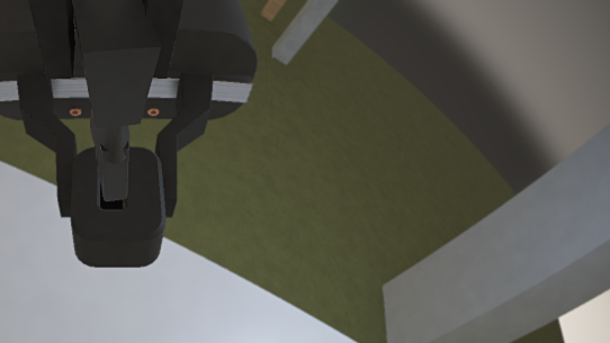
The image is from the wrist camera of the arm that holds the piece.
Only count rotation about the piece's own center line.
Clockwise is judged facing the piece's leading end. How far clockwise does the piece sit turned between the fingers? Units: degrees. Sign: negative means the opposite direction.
8
